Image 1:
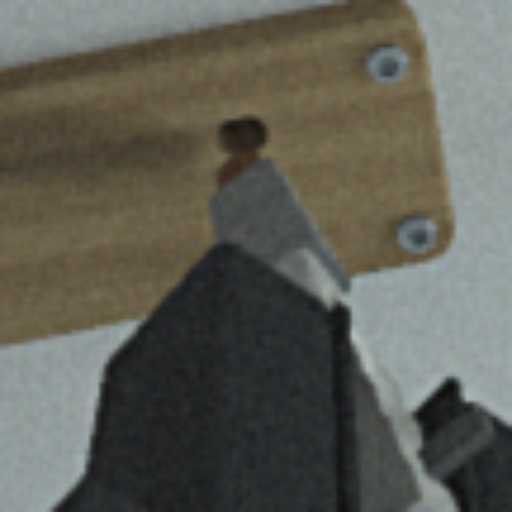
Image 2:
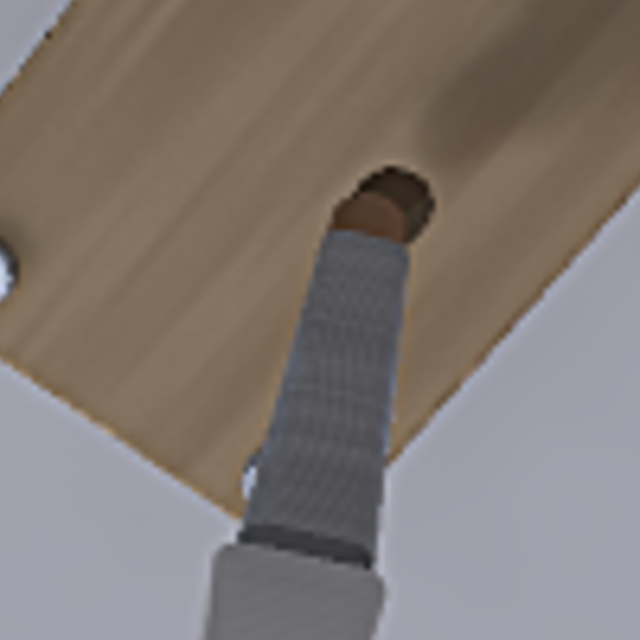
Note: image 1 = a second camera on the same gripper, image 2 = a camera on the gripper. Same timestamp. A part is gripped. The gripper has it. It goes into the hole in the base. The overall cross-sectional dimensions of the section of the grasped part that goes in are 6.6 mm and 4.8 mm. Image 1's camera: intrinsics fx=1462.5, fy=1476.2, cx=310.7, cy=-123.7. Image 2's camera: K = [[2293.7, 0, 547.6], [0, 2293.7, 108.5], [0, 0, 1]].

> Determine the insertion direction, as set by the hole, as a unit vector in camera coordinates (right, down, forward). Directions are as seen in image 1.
[-0.08, -0.30, 0.95]

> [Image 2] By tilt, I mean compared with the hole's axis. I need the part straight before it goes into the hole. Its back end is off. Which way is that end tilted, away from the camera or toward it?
Away from the camera.

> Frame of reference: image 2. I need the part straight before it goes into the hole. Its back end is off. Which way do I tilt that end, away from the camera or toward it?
Toward the camera.

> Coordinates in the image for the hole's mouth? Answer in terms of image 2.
[386, 213]

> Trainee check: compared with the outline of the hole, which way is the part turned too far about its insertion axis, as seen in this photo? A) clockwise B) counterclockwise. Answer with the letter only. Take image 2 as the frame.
B

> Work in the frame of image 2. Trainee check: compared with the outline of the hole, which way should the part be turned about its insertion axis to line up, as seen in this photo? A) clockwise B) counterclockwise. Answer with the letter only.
A

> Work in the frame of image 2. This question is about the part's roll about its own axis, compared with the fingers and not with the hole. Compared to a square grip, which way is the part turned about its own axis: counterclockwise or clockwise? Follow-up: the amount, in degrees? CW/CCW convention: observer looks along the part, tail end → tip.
Clockwise, 17°

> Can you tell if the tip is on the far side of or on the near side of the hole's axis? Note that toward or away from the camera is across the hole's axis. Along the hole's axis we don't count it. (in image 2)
Near side

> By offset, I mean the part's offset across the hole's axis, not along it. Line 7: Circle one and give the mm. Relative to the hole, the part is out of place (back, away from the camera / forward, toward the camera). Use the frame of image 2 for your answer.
Forward, toward the camera, 1.3 mm

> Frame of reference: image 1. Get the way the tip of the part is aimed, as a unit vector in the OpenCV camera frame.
[-0.20, -0.19, 0.96]

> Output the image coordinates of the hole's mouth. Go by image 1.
[241, 136]

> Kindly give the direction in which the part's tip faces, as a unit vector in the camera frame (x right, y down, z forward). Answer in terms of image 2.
[0.04, -0.51, 0.86]

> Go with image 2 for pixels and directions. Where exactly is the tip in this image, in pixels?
[366, 234]

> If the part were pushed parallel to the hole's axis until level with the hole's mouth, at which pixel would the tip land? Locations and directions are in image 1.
[237, 147]

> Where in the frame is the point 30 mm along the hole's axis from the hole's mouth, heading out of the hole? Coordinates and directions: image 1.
[251, 264]

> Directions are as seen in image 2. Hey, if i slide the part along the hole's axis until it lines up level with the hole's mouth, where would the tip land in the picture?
[376, 192]

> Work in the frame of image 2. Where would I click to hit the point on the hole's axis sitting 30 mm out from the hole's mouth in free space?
[334, 445]

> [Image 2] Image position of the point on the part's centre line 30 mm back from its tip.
[300, 561]

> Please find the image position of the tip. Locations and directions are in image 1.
[239, 171]

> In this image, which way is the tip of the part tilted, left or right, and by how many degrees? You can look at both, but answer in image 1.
Left, 7 degrees

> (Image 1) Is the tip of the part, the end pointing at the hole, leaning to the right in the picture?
No
